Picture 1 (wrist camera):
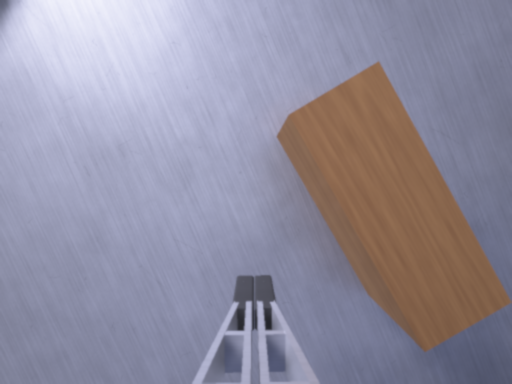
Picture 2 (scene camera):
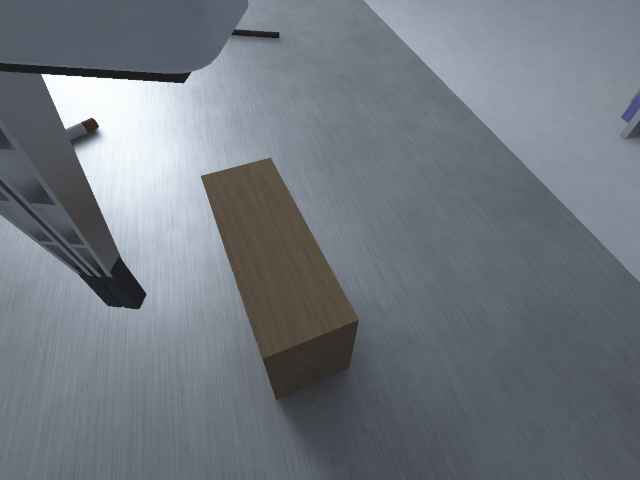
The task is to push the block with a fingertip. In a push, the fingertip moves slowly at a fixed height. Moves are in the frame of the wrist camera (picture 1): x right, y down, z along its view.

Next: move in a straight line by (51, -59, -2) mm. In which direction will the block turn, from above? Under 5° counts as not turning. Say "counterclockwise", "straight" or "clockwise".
clockwise

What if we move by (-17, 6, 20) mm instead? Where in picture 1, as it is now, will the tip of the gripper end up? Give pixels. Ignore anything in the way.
(222, 283)

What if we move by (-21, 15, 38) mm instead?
(219, 287)

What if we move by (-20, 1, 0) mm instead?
(210, 287)
